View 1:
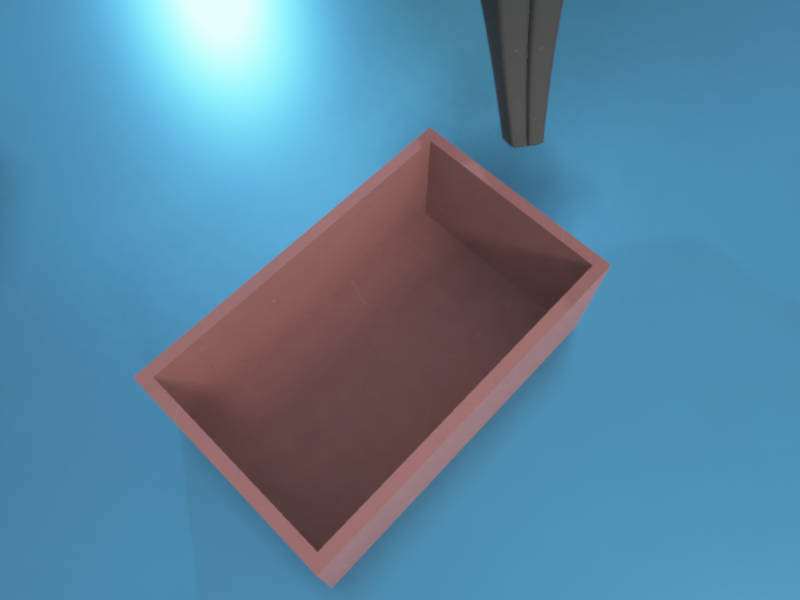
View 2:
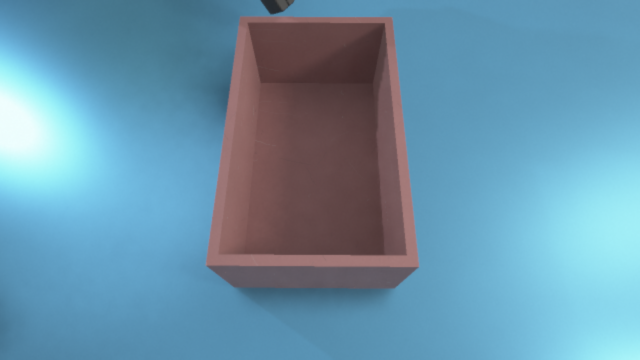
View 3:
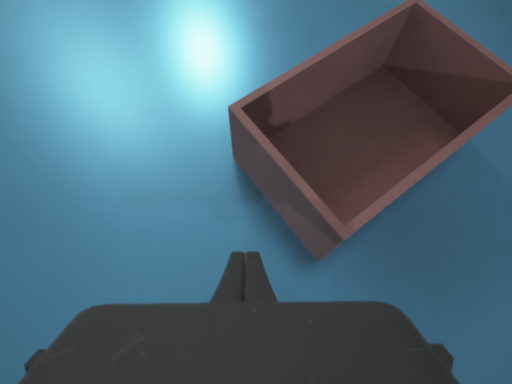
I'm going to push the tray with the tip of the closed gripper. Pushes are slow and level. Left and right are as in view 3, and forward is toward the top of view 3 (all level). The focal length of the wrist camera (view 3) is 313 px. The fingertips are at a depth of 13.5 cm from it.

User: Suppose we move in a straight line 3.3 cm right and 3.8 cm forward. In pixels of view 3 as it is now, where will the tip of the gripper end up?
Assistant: [315, 184]

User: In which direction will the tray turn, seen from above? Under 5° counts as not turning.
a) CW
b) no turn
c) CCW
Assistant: b

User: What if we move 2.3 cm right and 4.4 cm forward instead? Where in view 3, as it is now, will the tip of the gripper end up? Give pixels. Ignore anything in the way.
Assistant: [292, 173]

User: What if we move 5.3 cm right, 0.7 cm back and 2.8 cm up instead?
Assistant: [398, 273]

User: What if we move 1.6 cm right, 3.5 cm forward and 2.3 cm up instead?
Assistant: [285, 168]
